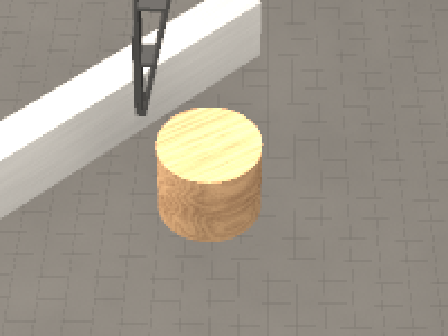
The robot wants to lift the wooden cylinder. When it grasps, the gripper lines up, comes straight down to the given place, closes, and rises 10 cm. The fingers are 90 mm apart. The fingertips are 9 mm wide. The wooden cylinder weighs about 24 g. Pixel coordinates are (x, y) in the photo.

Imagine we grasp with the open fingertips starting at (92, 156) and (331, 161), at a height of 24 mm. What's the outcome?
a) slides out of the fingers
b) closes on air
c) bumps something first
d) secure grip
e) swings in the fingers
d
